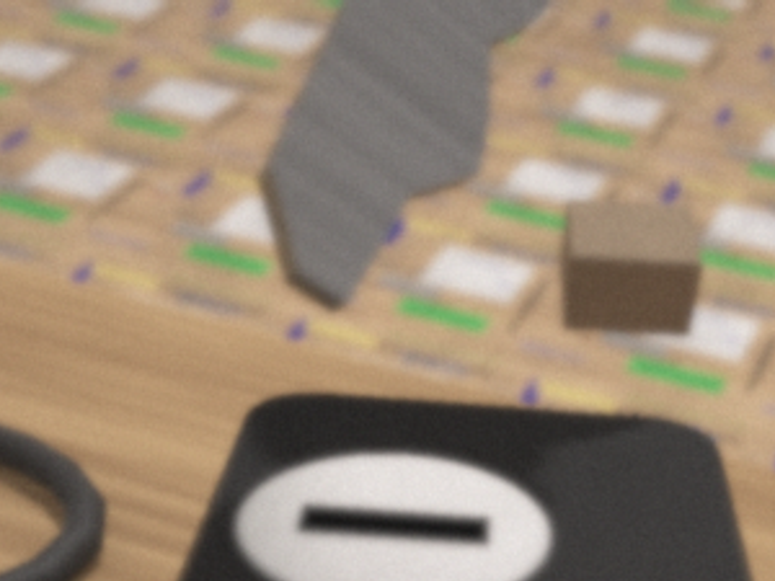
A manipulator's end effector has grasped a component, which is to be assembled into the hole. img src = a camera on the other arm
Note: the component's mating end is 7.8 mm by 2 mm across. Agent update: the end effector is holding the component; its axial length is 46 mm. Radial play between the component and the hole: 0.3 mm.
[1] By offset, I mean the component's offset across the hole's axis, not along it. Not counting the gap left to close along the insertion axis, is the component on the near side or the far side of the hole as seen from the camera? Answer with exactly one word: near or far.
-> far

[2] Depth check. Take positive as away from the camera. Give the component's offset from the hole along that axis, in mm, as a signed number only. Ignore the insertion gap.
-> +2.3

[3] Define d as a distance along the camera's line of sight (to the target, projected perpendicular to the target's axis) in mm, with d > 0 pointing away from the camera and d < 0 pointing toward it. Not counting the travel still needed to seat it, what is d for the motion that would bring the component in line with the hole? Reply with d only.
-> -2.3

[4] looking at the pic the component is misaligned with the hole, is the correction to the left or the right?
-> to the right

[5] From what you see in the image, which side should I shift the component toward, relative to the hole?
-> The right

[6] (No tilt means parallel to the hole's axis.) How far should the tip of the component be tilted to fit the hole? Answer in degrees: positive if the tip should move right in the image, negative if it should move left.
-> +24°

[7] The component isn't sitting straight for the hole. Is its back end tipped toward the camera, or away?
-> Away

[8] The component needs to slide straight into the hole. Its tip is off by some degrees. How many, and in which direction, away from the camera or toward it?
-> 41 degrees, toward the camera.
